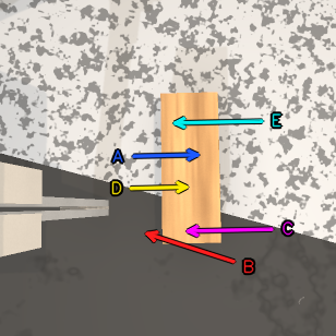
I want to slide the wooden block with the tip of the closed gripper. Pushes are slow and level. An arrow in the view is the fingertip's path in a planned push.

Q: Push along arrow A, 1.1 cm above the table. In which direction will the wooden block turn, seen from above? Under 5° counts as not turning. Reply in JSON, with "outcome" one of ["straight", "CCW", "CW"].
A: {"outcome": "CW"}
